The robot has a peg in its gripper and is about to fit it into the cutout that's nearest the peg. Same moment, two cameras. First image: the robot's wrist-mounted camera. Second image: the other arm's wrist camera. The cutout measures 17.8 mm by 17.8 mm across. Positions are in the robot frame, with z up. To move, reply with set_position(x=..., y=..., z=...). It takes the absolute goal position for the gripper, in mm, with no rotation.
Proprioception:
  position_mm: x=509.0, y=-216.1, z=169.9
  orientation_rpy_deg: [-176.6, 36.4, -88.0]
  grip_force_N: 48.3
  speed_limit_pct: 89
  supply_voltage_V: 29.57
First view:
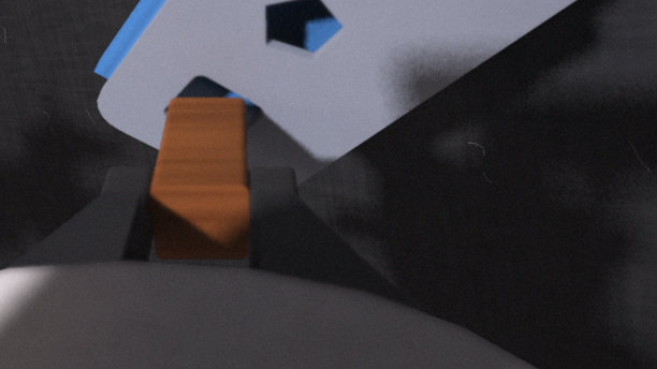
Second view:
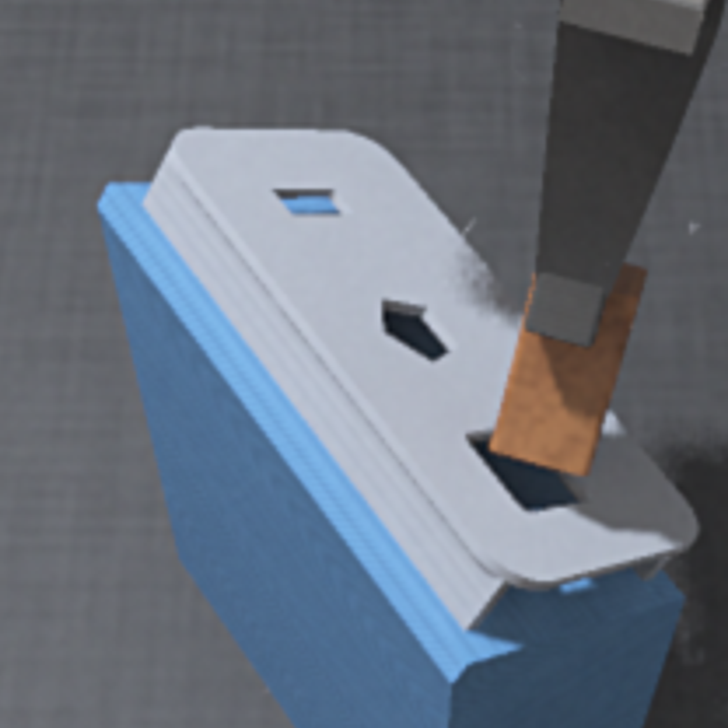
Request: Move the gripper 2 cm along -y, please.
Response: set_position(x=509.0, y=-236.1, z=169.9)
